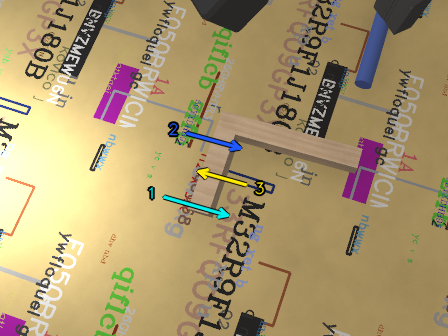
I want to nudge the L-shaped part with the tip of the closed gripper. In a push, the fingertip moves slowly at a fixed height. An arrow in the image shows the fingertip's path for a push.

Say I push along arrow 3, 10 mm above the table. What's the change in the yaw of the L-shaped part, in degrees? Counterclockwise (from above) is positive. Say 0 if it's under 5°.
-16

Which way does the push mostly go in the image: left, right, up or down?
left

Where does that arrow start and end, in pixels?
From (245, 184) to (198, 171)
